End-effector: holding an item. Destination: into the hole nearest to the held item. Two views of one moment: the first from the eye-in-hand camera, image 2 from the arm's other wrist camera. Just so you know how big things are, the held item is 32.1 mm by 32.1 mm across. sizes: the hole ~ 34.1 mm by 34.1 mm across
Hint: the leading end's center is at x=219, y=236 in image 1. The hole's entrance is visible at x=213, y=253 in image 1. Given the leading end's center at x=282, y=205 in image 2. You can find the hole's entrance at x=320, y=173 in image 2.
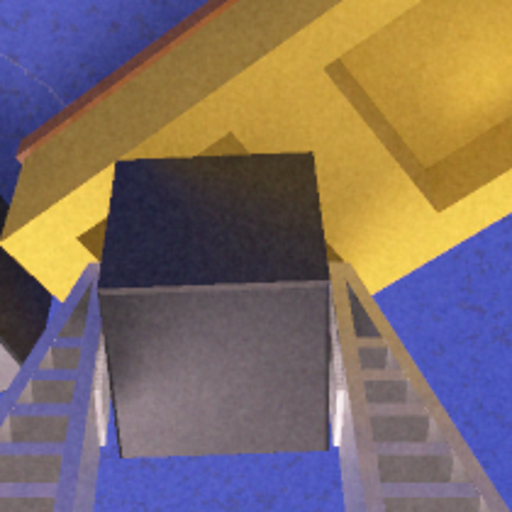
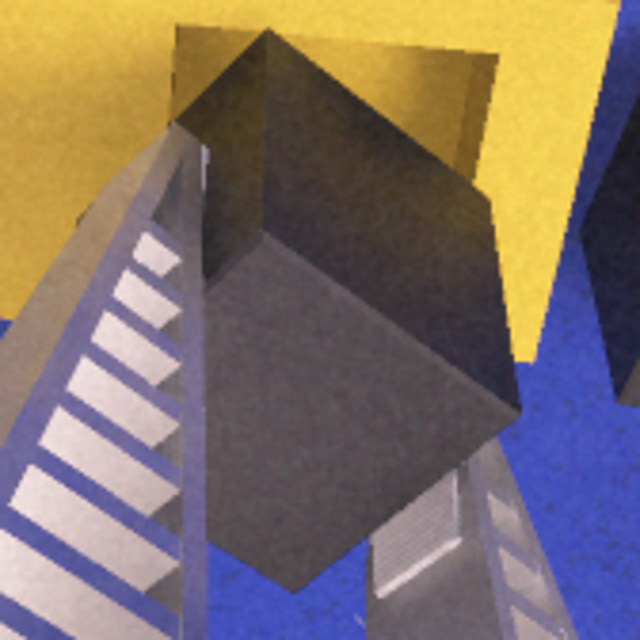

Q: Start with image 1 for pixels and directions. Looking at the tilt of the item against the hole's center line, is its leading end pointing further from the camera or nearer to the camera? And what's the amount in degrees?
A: 0°
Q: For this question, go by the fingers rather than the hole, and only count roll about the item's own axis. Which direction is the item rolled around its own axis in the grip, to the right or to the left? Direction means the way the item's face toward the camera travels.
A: left
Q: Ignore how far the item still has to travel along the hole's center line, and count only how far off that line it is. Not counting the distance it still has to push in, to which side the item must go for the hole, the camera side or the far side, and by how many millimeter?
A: To the far side, 5 mm.
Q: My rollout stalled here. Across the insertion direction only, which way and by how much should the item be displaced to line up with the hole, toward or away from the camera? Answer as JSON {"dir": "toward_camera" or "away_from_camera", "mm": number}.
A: {"dir": "away_from_camera", "mm": 5}
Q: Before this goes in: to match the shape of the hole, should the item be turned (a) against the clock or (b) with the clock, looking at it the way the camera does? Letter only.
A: a
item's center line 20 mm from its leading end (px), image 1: x=219, y=306
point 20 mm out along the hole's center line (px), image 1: x=211, y=322
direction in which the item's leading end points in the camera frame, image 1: [0.00, -0.57, 0.82]
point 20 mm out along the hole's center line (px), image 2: x=322, y=284
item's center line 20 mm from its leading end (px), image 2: x=280, y=317
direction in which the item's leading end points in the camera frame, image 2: [0.00, -0.58, 0.81]
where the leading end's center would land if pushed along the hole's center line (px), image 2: x=282, y=194
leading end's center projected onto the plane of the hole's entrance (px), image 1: x=219, y=229
